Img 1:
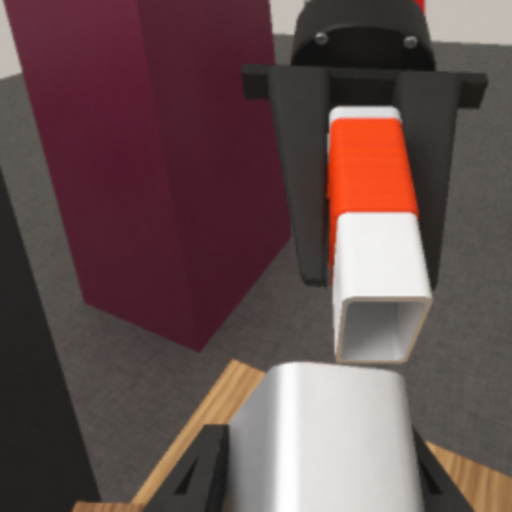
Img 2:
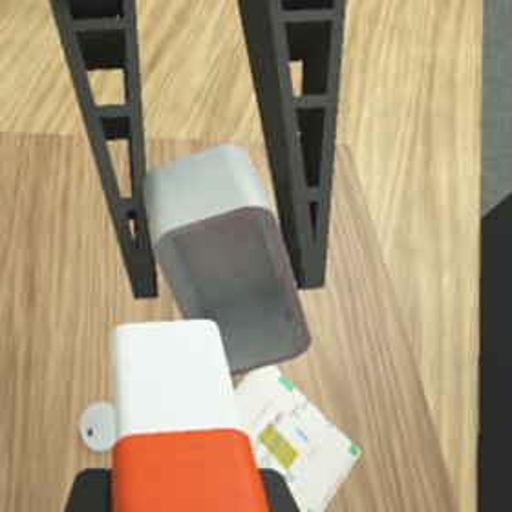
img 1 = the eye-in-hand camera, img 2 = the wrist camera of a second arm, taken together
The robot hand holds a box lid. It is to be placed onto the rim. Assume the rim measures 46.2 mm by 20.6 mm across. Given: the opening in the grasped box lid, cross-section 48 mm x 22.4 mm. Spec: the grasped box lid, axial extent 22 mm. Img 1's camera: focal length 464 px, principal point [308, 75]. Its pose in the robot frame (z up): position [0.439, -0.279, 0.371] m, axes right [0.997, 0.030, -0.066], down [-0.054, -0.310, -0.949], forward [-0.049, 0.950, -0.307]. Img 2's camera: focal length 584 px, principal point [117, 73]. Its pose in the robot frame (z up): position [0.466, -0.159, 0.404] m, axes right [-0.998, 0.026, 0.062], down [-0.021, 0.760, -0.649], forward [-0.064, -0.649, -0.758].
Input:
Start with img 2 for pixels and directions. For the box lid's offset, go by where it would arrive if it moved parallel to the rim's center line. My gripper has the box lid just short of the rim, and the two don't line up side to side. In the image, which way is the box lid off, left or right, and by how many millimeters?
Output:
Right, 20 mm

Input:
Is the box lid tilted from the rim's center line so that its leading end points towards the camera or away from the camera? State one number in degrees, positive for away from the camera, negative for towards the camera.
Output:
2

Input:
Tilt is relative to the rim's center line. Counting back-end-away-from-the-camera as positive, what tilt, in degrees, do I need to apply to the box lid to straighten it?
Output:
2 degrees

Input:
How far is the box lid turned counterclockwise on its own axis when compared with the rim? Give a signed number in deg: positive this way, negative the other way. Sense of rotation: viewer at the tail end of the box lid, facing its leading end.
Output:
-18

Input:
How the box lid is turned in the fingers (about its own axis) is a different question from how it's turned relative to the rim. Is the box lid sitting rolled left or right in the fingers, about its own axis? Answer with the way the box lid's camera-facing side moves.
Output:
Left

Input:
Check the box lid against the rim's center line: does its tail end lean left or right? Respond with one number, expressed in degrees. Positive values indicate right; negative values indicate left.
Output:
-1

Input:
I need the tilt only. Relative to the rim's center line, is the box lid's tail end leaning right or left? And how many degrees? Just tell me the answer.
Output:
1° left

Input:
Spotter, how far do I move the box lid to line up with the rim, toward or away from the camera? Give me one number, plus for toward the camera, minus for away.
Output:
-5 mm

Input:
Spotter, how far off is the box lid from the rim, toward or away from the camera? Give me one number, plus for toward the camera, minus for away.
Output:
+5 mm
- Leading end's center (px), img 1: [304, 407]
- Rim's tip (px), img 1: [378, 334]
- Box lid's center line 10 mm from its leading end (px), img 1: [304, 467]
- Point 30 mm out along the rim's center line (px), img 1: [394, 489]
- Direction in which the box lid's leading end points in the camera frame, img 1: [-0.02, -0.65, 0.76]
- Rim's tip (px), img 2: [163, 402]
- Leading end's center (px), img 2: [237, 299]
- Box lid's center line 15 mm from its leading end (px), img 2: [222, 251]
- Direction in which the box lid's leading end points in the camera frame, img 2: [0.07, 0.46, -0.89]
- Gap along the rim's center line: 18 mm
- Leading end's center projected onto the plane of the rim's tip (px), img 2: [258, 368]
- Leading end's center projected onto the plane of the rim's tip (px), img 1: [304, 320]

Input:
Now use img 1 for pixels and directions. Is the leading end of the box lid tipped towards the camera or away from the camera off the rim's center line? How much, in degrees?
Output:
2° away
